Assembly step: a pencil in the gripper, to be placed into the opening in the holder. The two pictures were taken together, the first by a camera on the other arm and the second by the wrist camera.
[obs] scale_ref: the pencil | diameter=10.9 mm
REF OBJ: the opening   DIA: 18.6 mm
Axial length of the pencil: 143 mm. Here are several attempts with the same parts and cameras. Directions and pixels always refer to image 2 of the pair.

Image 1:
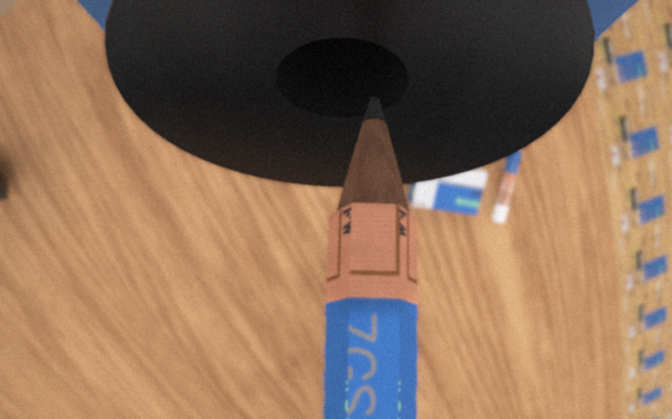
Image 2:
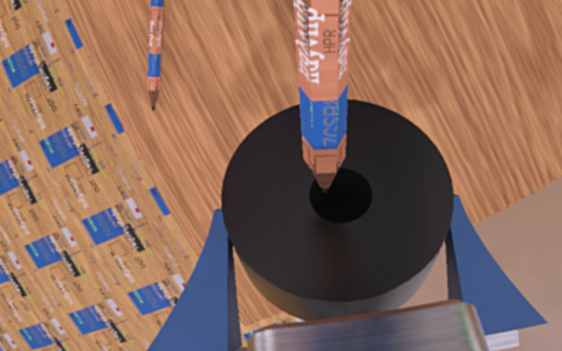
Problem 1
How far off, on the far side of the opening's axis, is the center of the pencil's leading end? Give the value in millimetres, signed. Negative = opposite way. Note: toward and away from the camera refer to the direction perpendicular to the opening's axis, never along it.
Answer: -0.1
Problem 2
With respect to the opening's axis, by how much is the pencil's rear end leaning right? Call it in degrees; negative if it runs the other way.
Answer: 1
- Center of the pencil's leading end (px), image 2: [325, 191]
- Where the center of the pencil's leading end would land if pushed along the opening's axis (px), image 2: [325, 195]

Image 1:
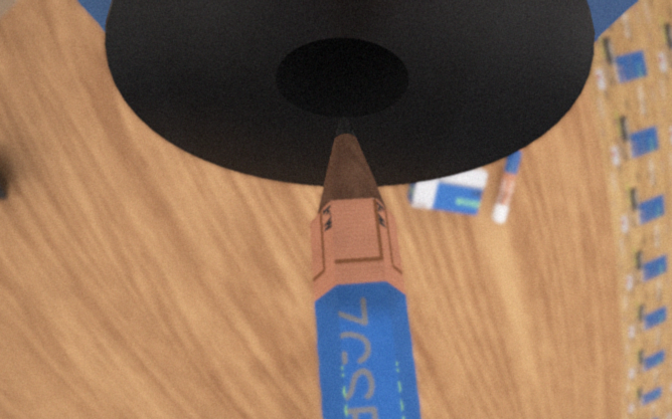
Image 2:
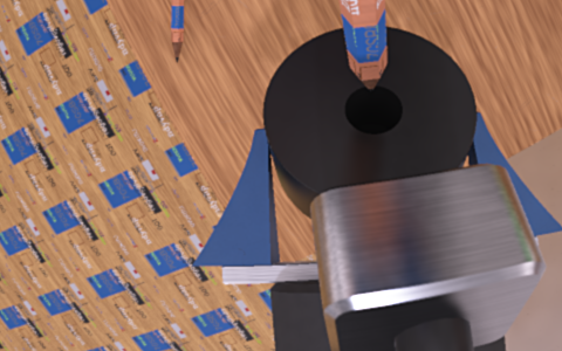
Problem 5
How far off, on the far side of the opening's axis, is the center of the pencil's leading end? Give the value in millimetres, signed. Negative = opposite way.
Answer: 5.7
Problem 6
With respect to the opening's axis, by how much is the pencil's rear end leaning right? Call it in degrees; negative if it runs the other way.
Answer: -3
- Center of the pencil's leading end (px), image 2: [371, 89]
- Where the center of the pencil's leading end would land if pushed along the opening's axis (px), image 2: [370, 94]
